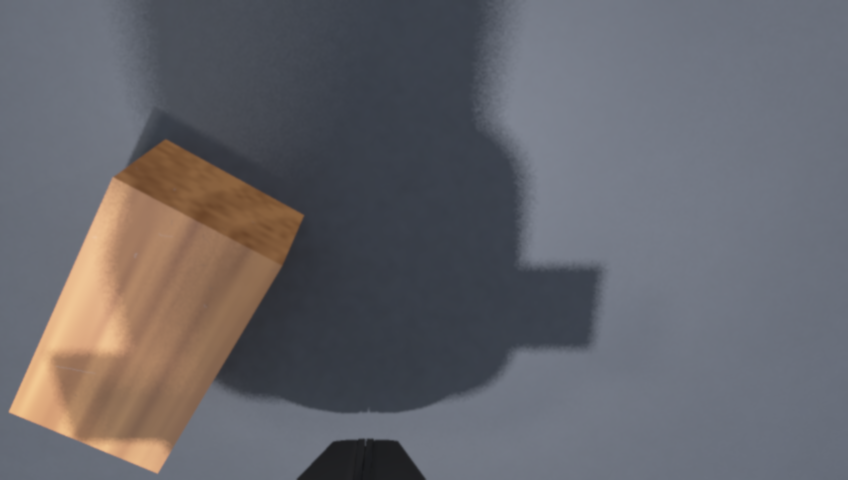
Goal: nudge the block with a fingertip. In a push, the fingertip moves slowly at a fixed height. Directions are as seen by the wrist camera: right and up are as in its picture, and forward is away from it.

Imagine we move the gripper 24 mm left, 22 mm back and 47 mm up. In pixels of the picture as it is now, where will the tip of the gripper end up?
[209, 215]

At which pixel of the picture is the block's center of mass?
[161, 310]

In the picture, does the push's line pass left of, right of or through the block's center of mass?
Right of it

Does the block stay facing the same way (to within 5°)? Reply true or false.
false

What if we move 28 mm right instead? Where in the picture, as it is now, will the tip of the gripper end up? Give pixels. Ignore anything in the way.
[502, 447]
